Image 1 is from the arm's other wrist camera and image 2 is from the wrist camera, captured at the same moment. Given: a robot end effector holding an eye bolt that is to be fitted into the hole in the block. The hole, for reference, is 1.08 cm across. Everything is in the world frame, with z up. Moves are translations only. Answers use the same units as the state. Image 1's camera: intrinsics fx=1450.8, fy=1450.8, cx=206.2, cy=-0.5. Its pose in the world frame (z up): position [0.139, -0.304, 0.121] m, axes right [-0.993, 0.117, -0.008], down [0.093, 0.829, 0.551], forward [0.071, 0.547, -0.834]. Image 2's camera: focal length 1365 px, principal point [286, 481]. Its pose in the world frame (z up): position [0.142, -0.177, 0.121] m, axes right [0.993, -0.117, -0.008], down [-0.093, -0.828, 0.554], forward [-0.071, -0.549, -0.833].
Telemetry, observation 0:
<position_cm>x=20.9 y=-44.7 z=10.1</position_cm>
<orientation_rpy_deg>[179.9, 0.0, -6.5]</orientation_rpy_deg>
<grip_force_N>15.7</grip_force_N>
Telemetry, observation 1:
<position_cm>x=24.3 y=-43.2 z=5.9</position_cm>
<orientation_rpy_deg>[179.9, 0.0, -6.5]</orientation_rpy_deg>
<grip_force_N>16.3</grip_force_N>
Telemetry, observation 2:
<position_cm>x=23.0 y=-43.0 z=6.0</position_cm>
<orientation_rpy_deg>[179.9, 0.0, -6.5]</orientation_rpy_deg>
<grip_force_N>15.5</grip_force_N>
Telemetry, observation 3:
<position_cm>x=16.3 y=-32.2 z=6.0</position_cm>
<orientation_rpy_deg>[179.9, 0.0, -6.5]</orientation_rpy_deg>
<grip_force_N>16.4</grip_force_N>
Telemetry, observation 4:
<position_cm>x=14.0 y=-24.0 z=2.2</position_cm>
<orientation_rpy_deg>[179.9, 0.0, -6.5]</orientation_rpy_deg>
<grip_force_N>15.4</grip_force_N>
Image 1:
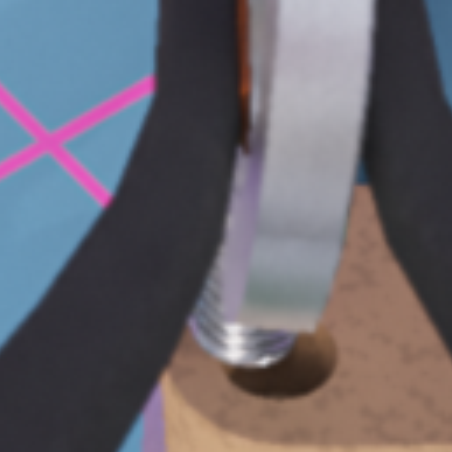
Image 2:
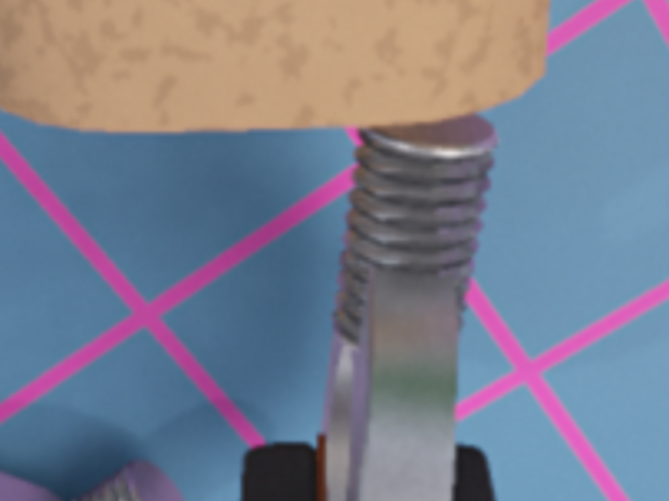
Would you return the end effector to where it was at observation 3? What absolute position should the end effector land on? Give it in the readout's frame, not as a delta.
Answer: x=16.3 y=-32.2 z=6.0
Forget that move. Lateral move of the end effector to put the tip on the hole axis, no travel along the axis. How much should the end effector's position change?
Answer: x=-0.3 y=0.0 z=0.0
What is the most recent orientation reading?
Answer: [179.9, 0.0, -6.5]
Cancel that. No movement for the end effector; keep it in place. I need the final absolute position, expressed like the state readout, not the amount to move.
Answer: x=14.0 y=-24.0 z=2.2
